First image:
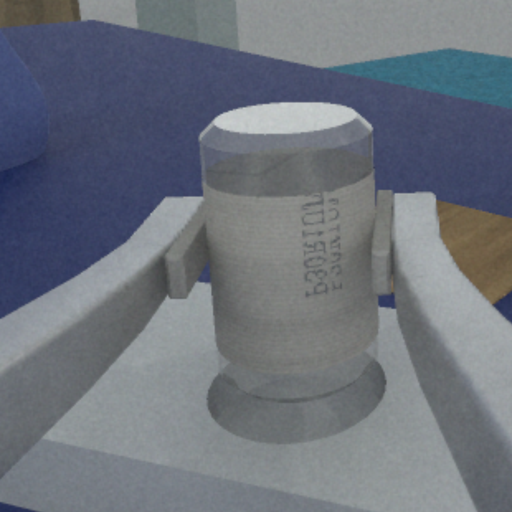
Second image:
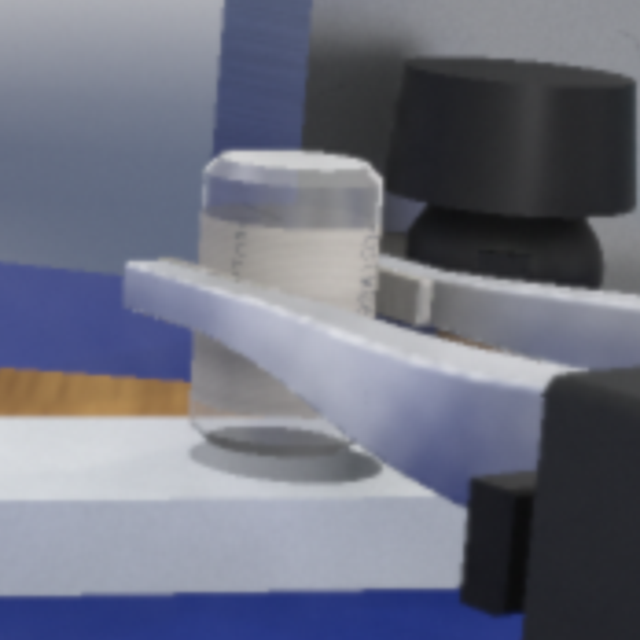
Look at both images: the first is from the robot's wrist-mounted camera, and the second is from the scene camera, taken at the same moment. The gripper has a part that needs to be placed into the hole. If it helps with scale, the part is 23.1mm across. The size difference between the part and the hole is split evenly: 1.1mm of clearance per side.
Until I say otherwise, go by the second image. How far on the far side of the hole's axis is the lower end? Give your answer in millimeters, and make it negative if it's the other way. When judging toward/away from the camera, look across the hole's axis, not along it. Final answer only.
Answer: 1.9
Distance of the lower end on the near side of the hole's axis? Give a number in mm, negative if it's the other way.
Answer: -1.9
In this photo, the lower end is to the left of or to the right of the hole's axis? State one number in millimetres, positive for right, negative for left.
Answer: -1.4
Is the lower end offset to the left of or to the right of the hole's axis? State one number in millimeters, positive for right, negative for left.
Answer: -1.4
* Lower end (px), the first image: [300, 364]
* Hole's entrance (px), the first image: [298, 385]
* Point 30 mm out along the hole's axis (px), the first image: [286, 186]
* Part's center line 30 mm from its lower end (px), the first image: [289, 166]
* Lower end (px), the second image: [276, 441]
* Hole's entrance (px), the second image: [285, 460]
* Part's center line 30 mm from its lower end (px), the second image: [291, 213]
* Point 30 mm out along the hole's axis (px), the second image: [304, 231]
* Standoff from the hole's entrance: 1.9 mm
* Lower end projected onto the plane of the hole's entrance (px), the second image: [275, 455]
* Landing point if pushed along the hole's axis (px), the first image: [301, 375]
